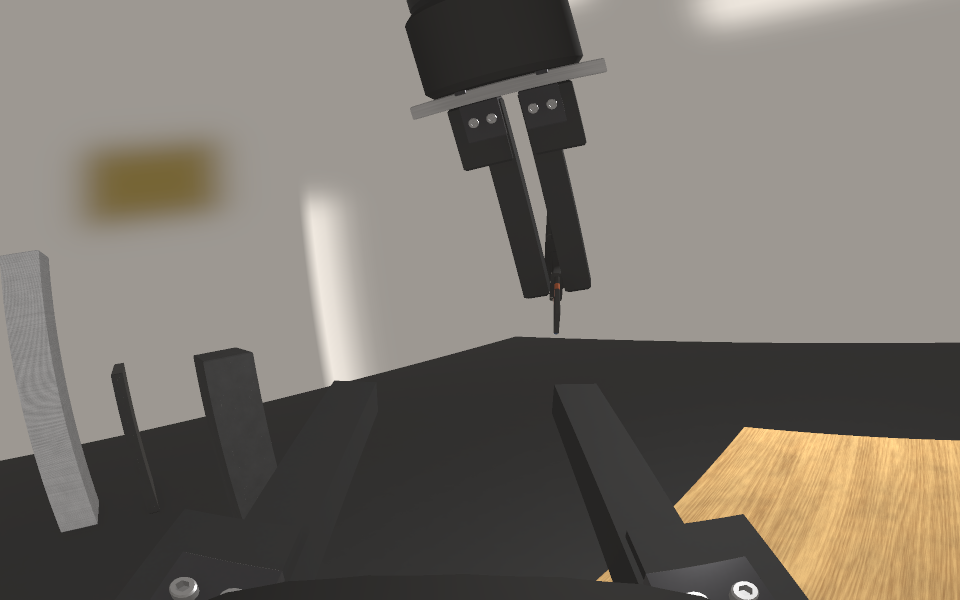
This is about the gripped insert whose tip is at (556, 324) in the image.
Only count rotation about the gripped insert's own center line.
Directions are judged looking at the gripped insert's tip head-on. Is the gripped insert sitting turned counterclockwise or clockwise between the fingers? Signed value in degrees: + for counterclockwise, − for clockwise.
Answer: -15
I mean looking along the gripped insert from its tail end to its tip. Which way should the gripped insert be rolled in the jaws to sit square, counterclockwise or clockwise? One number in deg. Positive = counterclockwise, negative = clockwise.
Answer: -15
